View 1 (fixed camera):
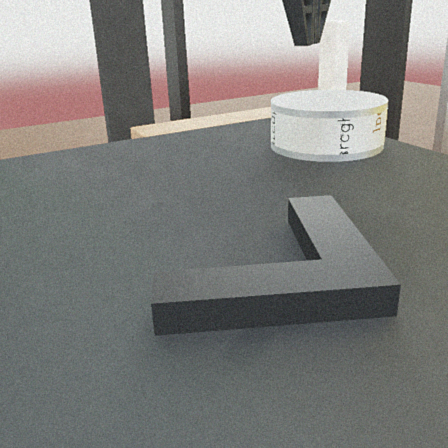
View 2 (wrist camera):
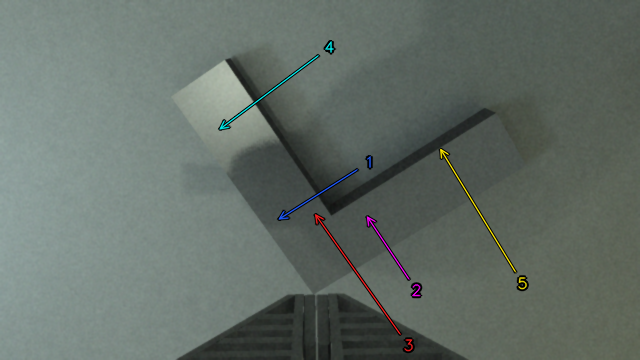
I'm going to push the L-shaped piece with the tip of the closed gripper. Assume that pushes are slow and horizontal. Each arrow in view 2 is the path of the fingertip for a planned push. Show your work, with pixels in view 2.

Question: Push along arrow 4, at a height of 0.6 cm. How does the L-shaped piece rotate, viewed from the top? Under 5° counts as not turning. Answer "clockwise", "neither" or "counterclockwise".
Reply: Center of mass: (338, 182)
Path: (318, 55) to (220, 128)
Looking along the push, its line passes 4.0 cm right of the center of mass.
Pushing on the right turns it counterclockwise.
Answer: counterclockwise
